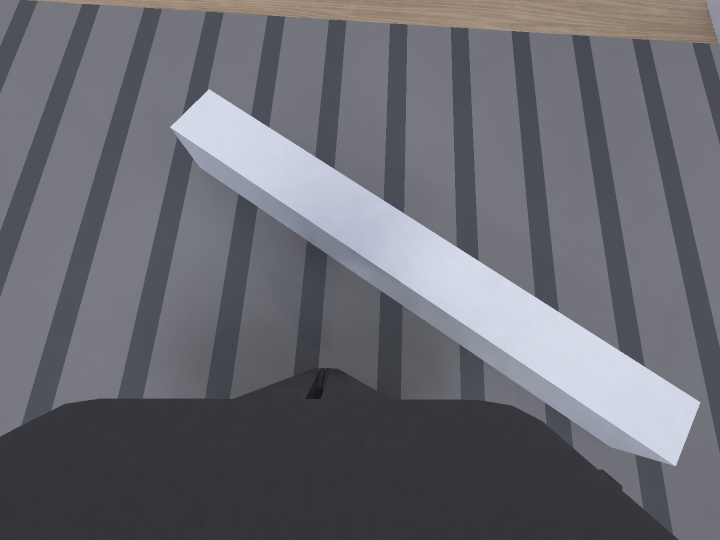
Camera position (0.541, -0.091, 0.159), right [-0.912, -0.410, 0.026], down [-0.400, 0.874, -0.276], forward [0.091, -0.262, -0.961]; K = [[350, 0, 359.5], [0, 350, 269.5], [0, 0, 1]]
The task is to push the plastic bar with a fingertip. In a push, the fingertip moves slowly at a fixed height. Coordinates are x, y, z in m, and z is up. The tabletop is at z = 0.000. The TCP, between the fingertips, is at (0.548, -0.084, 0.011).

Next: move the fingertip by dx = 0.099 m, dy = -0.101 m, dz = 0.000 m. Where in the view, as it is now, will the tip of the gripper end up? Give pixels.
(236, 104)

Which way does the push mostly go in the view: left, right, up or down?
up

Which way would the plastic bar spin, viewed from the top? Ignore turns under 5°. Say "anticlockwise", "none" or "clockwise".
clockwise

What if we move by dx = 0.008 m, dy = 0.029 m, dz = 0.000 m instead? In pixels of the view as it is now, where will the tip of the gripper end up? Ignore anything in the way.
(275, 441)

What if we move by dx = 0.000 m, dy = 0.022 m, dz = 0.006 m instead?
(298, 436)

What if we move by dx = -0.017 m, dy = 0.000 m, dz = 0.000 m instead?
(363, 396)
